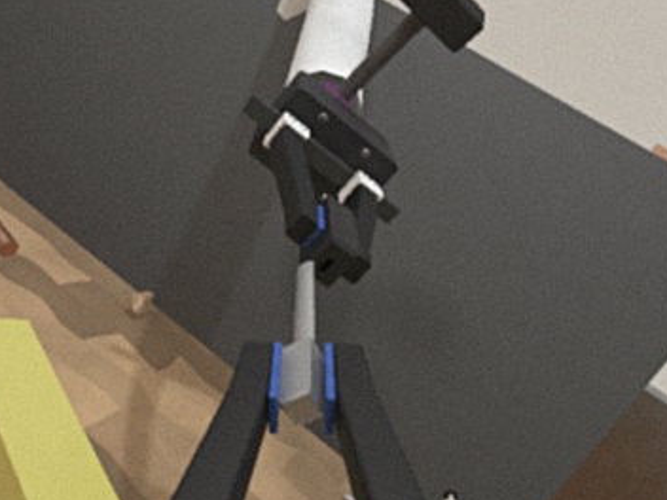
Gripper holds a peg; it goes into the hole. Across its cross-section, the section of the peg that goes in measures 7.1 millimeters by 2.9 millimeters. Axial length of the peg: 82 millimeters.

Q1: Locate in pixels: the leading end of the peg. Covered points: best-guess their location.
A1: (305, 266)

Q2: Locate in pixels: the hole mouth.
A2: (325, 266)

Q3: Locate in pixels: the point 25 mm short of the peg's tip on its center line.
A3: (304, 298)

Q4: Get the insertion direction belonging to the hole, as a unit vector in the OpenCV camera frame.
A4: [0.00, -0.39, 0.92]

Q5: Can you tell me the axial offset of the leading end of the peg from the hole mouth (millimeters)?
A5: 6.8

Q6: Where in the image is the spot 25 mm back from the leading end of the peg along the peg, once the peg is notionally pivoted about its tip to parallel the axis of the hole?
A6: (304, 298)

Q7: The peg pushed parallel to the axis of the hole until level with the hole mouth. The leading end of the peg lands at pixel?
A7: (305, 258)

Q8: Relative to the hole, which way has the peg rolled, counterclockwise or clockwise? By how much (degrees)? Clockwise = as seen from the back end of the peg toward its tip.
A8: Can't tell exactly from this view: somewhere between 30° clockwise and 2° clockwise. A closer look or another angle would help.

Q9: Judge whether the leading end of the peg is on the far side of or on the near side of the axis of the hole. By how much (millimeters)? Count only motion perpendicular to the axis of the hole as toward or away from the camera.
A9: 3.7 mm to the near side

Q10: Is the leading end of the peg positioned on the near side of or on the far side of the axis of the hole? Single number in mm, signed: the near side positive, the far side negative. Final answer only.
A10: 3.7

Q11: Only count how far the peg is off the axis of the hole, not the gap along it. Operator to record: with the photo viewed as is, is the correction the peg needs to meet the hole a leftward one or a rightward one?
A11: Rightward

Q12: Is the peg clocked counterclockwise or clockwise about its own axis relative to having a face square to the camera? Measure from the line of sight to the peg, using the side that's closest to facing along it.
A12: counterclockwise

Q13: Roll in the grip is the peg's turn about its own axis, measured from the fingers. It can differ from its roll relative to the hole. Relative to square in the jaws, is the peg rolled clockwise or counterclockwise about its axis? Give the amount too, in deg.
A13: Can't tell exactly from this view: probably between 9° counterclockwise and 38° counterclockwise. A closer look or another angle would help.
